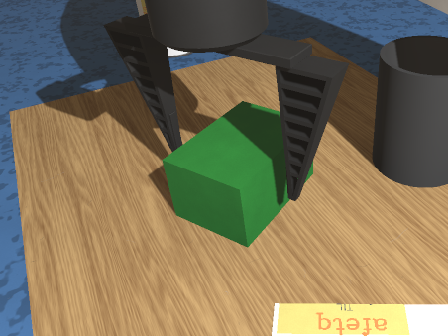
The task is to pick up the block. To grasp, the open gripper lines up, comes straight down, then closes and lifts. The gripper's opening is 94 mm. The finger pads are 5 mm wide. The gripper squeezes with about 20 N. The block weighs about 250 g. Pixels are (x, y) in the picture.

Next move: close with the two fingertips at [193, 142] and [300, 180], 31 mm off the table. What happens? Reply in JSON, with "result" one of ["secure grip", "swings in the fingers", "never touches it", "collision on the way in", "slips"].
{"result": "secure grip"}
